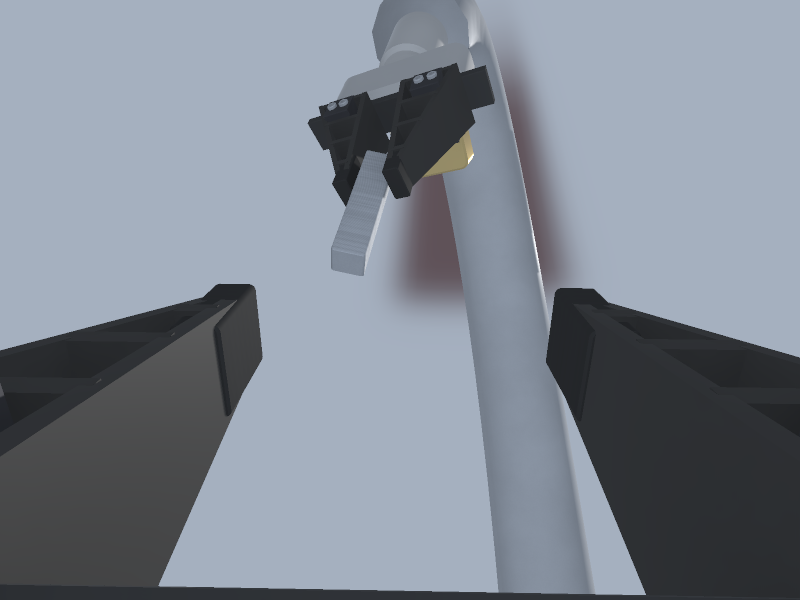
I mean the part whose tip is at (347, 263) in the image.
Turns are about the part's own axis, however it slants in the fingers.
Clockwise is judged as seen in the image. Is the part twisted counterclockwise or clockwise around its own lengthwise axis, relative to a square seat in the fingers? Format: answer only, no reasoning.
clockwise
